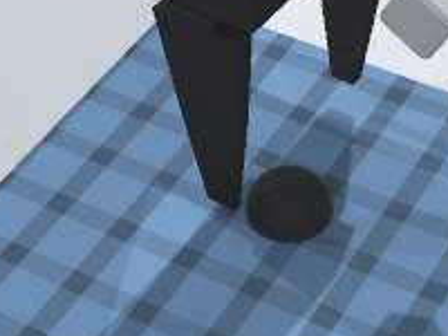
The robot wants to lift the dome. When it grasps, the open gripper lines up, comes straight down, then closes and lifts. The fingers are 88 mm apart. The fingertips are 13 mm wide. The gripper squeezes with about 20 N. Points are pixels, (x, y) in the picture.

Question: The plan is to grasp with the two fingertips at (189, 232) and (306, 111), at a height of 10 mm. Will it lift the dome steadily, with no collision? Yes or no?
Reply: No
